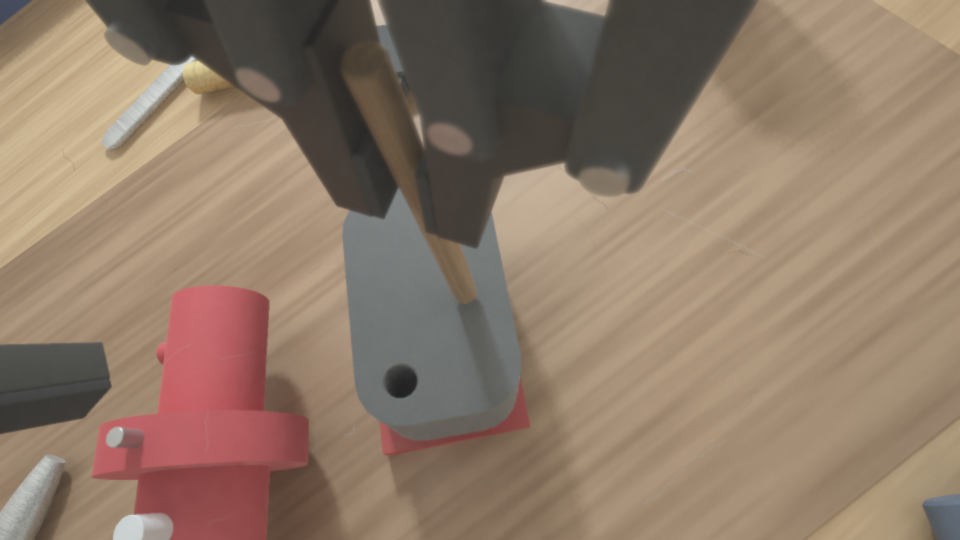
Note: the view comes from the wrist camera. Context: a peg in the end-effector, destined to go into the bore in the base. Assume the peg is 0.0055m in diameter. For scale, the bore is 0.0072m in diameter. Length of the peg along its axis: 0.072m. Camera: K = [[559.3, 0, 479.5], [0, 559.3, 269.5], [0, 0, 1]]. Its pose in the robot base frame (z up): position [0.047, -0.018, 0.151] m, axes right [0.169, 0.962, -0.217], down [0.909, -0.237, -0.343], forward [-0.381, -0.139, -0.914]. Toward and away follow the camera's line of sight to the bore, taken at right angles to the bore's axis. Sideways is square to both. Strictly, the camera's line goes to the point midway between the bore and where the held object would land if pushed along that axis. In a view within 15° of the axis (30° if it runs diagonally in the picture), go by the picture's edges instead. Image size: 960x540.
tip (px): [465, 292]
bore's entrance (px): [400, 381]
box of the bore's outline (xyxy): [384, 365, 417, 398]
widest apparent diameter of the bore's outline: 34 px
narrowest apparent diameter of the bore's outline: 32 px
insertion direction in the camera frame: [0.03, 0.38, 0.92]
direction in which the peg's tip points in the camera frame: [0.13, 0.38, 0.92]
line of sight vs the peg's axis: 22 deg
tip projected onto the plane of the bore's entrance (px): [465, 295]

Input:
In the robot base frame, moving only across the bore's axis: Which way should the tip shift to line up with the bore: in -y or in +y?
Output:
-y

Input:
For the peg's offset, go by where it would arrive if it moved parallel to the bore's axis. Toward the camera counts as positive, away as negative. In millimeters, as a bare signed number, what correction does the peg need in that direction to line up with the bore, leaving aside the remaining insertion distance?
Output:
12.7

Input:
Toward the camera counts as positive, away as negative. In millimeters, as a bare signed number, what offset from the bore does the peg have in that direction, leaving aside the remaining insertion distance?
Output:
-12.7

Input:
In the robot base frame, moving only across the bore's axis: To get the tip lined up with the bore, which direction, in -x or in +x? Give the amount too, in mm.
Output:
16.9 mm +x

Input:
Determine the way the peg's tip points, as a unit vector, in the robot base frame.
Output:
[0.02, -0.10, -1.00]

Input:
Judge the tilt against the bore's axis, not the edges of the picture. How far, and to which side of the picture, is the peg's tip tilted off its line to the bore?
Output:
5° to the right

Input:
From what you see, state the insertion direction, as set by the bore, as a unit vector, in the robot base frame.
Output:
[0.00, -0.19, -0.98]

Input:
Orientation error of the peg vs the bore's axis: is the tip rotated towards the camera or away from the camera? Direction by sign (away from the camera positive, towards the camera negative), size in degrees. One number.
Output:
-2

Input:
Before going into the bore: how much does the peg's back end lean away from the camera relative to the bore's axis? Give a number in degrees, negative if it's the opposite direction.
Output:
2

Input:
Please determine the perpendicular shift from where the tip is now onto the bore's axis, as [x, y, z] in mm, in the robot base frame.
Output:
[16.9, -16.6, 3.2]
